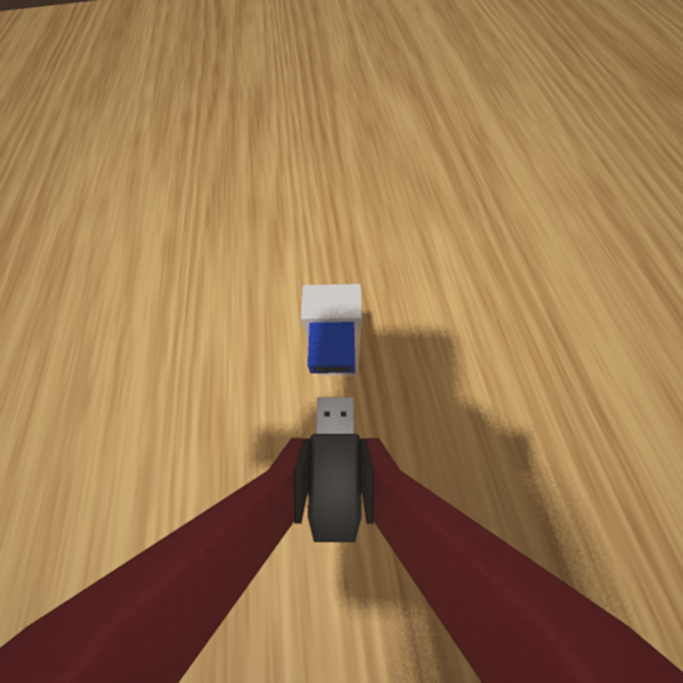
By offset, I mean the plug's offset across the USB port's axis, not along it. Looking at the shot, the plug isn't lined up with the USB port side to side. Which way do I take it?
Left
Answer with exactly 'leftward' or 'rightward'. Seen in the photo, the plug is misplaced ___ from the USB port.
rightward
